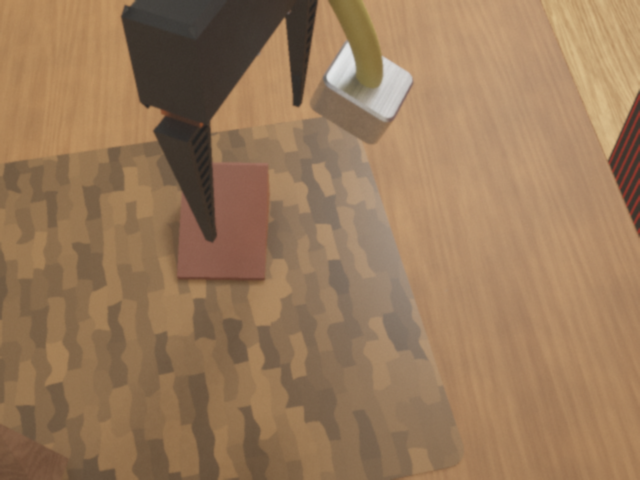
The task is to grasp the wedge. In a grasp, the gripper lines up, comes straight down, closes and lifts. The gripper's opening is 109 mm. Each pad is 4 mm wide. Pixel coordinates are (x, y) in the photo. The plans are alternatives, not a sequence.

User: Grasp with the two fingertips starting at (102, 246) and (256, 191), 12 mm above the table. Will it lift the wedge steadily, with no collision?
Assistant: No.

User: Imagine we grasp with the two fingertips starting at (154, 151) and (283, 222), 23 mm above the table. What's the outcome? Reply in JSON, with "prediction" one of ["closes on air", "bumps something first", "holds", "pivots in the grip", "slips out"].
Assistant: {"prediction": "slips out"}

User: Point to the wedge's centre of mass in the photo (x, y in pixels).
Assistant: (225, 213)
